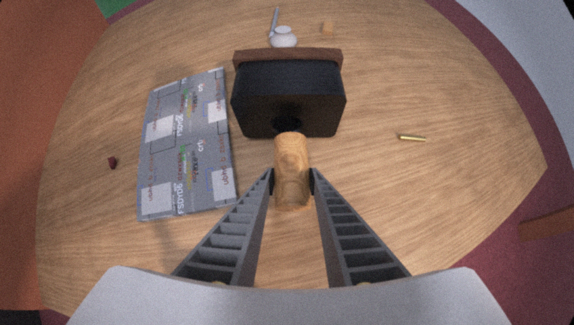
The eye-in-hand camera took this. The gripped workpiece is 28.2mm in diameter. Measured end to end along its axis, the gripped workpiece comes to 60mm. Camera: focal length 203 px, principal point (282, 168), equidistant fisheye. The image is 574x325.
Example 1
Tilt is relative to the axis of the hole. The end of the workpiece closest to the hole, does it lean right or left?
It leans left.
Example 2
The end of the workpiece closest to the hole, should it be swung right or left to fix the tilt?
It should be swung right.
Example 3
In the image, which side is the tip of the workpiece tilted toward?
Left
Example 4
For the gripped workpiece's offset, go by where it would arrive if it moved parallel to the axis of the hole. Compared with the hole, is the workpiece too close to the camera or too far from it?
Too close
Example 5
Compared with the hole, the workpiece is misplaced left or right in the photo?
Right
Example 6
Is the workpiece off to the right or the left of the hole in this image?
The right
